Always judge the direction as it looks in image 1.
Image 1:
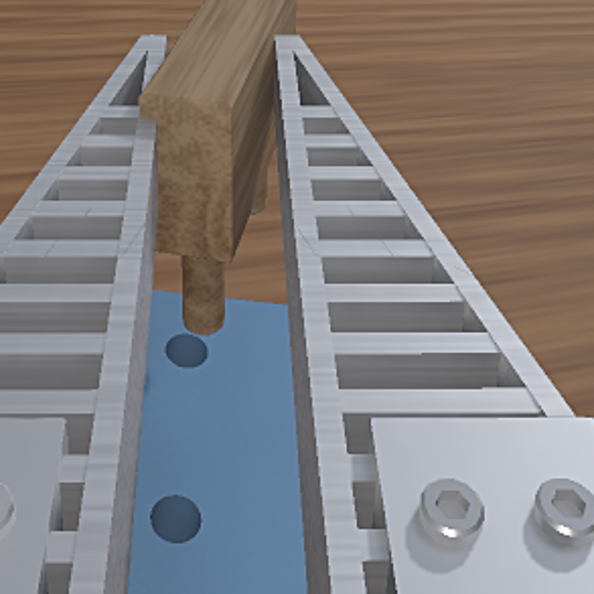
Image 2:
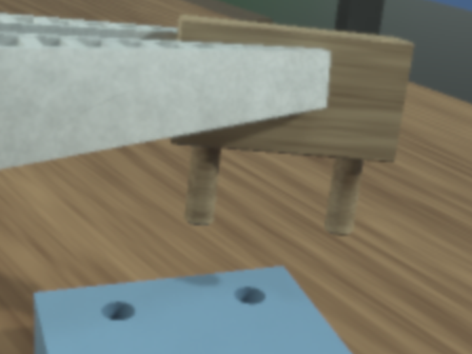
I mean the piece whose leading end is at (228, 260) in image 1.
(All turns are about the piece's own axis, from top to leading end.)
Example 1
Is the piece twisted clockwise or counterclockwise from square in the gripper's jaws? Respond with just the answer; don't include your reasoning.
clockwise
